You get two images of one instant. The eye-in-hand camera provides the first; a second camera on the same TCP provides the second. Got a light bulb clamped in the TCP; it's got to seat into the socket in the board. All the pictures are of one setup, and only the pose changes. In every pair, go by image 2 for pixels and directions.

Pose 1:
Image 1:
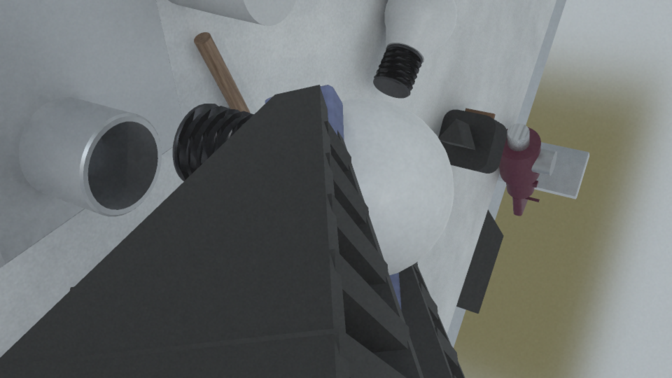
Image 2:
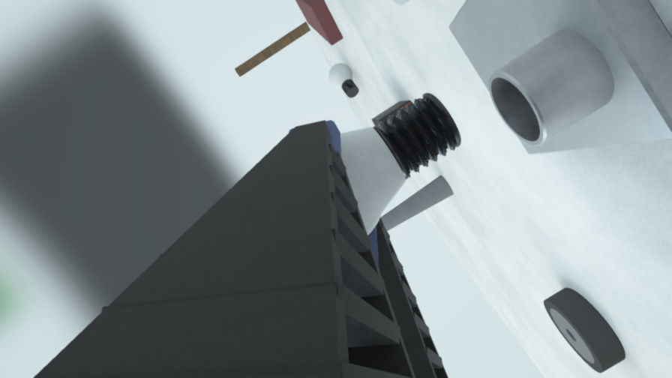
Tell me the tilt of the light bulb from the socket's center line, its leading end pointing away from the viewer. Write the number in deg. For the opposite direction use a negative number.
0
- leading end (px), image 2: (443, 118)
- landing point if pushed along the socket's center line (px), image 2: (491, 88)
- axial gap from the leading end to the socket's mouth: 12.0 mm

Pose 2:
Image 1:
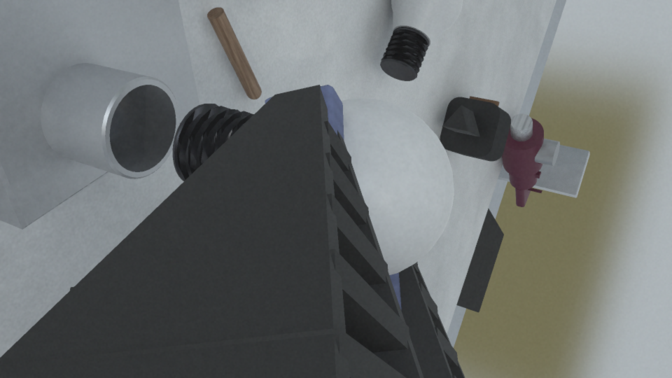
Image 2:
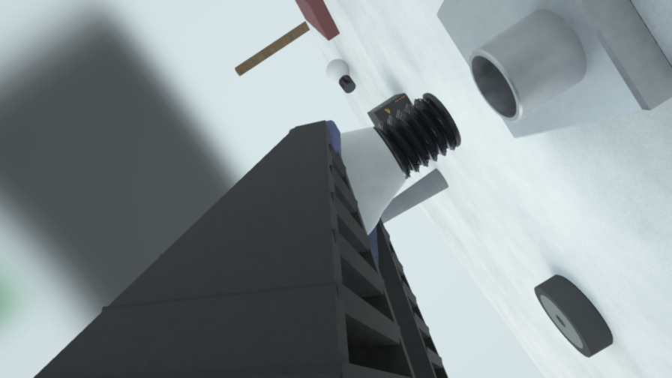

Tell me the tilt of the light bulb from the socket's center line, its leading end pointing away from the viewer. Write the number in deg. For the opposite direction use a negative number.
0
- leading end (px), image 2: (443, 118)
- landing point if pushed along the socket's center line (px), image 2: (493, 87)
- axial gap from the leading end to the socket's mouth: 12.3 mm

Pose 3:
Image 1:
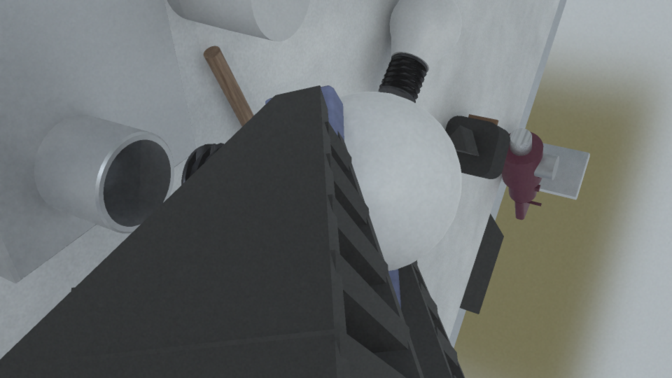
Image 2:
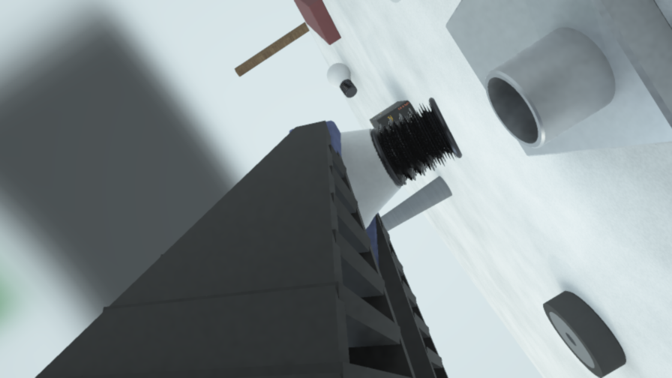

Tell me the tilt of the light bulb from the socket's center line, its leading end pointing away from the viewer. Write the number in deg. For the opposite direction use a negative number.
-14
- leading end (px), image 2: (448, 126)
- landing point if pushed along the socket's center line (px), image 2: (499, 93)
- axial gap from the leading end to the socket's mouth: 11.9 mm

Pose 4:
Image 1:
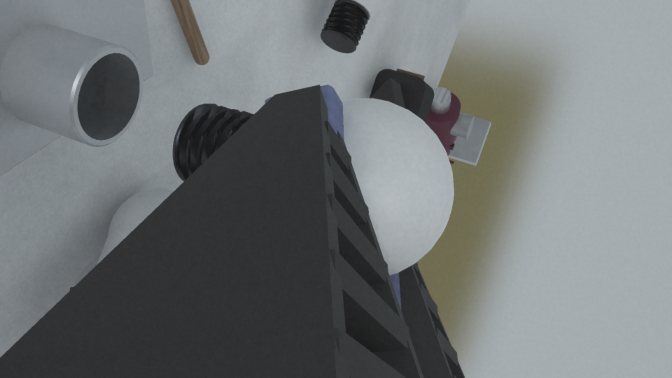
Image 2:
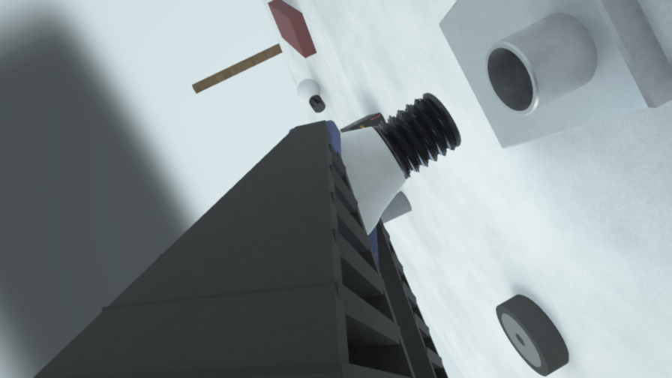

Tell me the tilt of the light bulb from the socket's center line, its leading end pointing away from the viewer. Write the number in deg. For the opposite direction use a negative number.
-8
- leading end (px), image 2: (443, 118)
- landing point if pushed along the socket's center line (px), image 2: (516, 81)
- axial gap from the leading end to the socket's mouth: 18.5 mm

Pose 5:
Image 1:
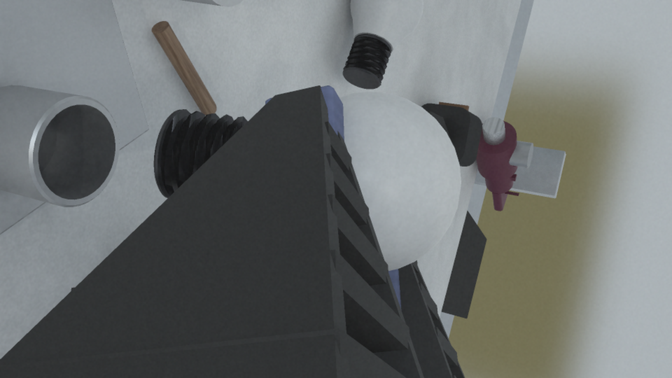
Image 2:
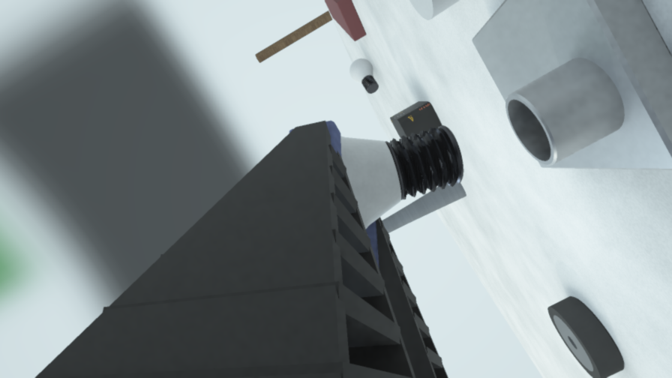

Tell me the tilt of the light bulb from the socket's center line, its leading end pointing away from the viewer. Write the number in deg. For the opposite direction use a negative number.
8
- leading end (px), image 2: (451, 154)
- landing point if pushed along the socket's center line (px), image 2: (519, 117)
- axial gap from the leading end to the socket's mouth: 16.5 mm
